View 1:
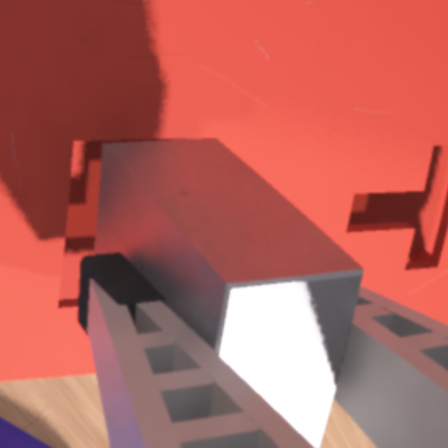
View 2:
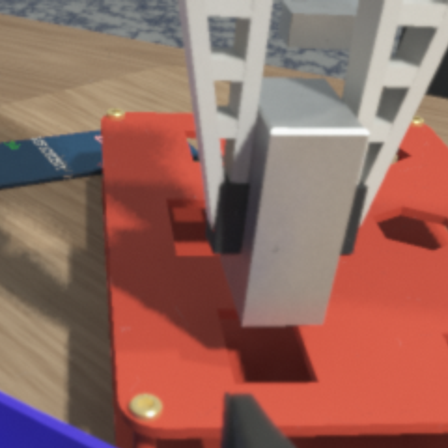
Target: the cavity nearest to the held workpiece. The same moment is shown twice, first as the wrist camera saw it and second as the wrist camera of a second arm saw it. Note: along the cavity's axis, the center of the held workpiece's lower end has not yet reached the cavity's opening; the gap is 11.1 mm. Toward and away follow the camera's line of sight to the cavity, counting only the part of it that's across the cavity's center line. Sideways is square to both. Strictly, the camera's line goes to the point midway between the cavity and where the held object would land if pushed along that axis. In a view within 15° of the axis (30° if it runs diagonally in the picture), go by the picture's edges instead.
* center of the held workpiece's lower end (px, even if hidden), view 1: (150, 228)
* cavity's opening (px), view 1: (121, 225)
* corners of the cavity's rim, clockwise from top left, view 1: (73, 141), (186, 138), (162, 300), (57, 308)
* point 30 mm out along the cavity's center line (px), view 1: (195, 322)
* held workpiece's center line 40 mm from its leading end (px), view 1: (271, 380)
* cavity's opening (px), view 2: (265, 344)
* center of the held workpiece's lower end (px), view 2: (268, 291)
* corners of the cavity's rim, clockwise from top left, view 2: (216, 309), (291, 308), (319, 382), (234, 384)
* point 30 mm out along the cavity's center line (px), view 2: (286, 224)
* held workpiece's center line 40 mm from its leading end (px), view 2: (299, 109)
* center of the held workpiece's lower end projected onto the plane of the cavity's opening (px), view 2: (261, 331)
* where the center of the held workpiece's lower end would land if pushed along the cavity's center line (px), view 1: (125, 197)
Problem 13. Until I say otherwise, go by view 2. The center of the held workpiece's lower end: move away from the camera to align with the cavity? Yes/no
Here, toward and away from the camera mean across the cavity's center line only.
no
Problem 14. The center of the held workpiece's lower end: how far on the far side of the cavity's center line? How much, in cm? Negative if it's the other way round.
0.5
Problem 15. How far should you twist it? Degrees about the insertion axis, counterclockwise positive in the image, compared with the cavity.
-2
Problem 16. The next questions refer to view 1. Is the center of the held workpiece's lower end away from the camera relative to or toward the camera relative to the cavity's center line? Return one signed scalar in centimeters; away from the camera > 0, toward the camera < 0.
-0.4
